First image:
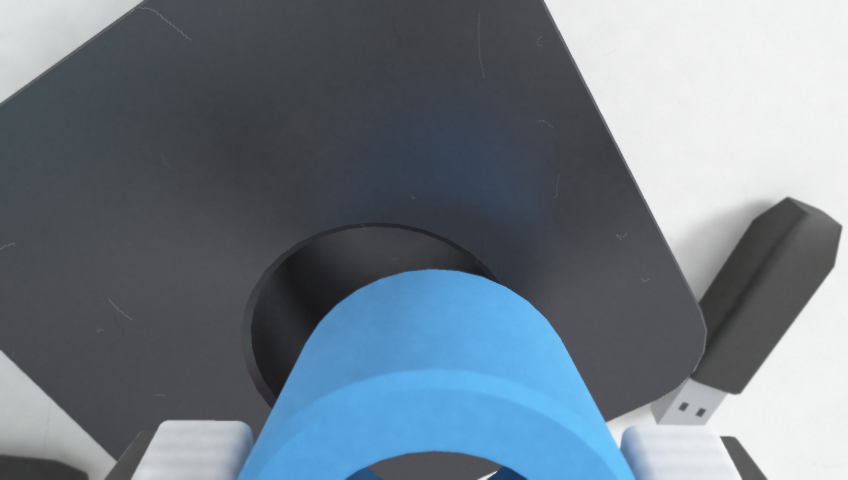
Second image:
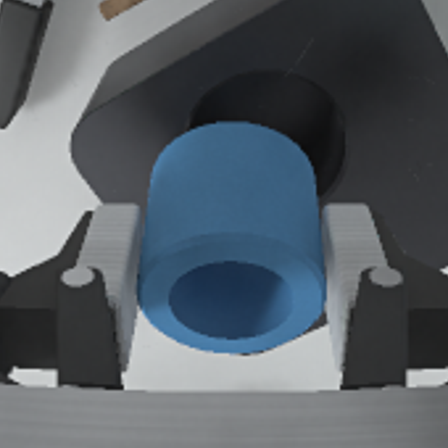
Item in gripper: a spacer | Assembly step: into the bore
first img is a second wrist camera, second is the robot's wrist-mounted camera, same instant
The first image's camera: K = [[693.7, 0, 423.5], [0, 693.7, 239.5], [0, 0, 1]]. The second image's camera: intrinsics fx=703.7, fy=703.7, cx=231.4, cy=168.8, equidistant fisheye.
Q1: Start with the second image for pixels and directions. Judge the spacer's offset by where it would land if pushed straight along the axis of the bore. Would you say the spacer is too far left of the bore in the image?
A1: Yes
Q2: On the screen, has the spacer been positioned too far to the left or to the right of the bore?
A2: It has been positioned too far to the left.
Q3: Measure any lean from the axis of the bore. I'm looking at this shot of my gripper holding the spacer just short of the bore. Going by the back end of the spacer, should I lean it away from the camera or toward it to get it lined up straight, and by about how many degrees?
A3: Toward the camera, 14°
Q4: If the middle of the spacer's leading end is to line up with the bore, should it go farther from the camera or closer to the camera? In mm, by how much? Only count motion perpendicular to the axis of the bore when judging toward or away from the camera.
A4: Closer, 1.2 mm
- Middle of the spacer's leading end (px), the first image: (434, 408)
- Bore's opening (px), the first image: (380, 349)
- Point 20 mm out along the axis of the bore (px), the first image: (367, 464)
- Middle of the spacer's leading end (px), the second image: (232, 187)
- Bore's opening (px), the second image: (266, 150)
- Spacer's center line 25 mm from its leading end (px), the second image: (231, 291)
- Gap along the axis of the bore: 13.3 mm
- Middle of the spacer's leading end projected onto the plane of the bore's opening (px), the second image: (233, 156)
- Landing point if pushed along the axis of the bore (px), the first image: (433, 339)
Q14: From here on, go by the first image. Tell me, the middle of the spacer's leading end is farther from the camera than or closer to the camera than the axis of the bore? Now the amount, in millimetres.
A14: Closer, 1.8 mm
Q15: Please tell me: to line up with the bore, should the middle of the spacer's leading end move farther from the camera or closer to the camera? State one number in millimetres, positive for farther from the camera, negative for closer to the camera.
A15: 1.8
